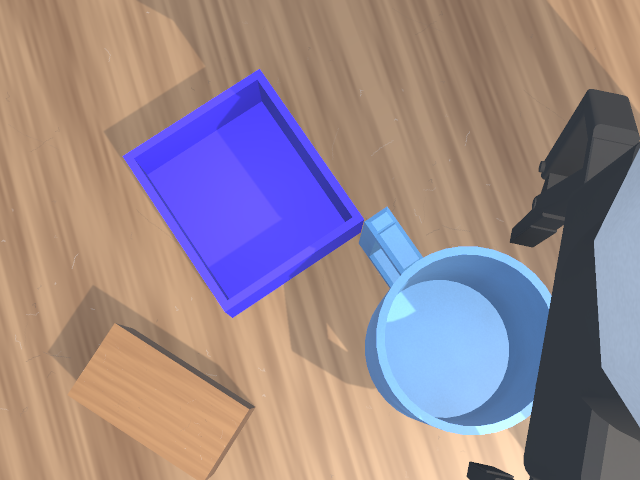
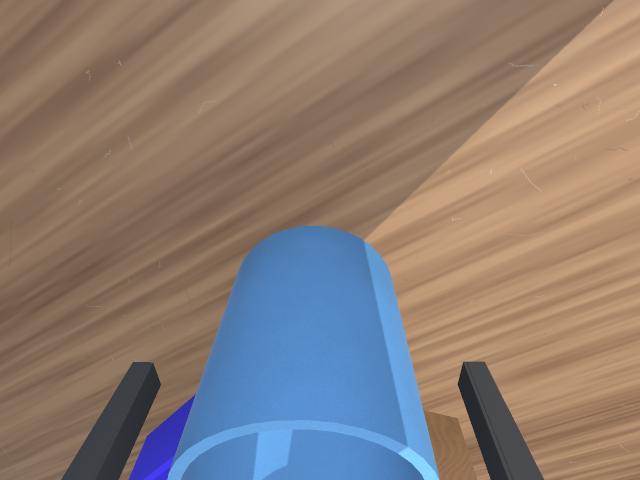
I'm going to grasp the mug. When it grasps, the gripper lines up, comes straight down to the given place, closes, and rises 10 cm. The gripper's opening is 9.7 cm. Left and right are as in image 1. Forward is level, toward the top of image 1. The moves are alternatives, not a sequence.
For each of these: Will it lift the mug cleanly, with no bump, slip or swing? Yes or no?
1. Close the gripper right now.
Yes
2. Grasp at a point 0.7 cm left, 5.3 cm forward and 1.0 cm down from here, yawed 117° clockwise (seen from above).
No
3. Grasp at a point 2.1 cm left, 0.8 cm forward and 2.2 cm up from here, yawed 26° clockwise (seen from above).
Yes
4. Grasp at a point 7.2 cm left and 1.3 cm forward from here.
No
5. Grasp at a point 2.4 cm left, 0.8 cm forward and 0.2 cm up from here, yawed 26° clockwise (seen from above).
Yes
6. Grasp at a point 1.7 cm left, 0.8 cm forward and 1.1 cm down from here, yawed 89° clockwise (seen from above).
Yes
